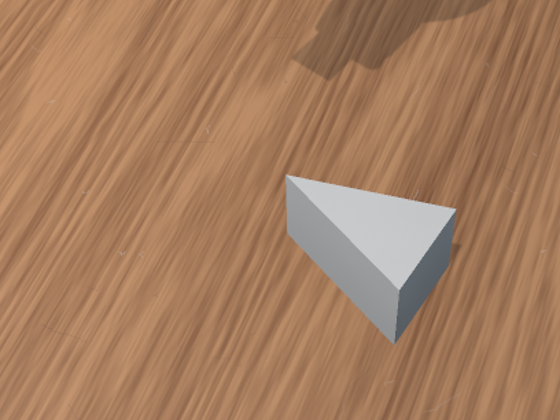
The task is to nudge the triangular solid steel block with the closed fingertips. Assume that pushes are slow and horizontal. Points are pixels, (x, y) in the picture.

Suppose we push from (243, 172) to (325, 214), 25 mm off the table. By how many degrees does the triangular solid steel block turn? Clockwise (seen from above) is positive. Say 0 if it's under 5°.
0
